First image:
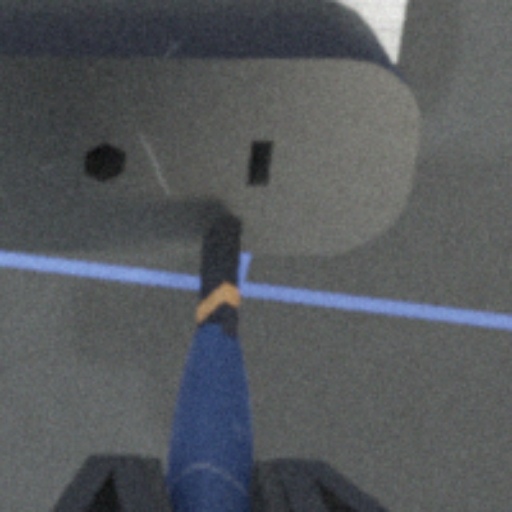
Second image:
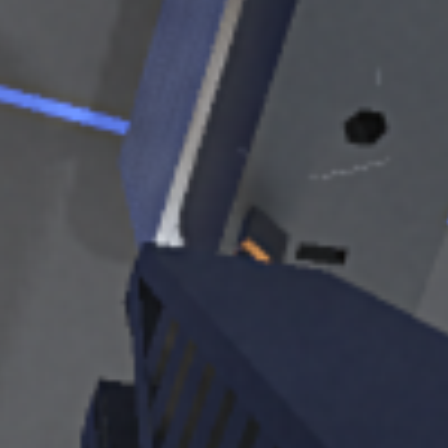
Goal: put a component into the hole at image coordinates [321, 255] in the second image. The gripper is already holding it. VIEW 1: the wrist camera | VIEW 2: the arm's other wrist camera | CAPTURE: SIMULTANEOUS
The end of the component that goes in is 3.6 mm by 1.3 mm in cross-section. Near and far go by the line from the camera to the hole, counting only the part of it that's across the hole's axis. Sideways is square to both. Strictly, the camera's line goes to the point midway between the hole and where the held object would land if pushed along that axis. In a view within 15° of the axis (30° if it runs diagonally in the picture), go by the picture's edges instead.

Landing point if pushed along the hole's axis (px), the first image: (220, 222)

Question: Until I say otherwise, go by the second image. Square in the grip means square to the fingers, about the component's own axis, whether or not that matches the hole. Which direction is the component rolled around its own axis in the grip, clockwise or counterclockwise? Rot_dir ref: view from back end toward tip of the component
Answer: Clockwise

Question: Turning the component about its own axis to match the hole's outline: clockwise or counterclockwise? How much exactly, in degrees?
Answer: 28° counterclockwise
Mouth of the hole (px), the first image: (259, 164)
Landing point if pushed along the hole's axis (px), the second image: (265, 219)
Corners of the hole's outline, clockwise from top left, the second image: (300, 243), (347, 250), (341, 266), (295, 259)
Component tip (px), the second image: (266, 224)
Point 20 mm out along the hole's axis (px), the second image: (381, 420)
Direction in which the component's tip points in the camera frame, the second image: [0.32, -0.23, 0.92]
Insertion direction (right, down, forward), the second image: [0.03, -0.46, 0.89]

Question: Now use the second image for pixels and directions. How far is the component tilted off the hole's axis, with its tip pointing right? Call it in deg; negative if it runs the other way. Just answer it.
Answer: 11

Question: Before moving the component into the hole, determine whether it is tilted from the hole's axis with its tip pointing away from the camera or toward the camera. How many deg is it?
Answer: 18° away

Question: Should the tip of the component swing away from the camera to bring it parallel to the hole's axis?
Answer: No
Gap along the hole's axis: 0.1 cm

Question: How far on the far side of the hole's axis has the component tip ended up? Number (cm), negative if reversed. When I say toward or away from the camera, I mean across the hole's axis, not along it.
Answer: -0.5

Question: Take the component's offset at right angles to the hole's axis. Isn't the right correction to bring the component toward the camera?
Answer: No
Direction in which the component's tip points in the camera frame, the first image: [0.19, -0.71, 0.68]
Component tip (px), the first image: (221, 227)
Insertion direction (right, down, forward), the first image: [0.03, -0.46, 0.89]
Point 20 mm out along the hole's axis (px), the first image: (315, 297)

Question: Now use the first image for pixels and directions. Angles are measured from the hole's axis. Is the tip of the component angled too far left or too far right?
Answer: Too far right

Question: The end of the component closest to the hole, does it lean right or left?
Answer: It leans right.
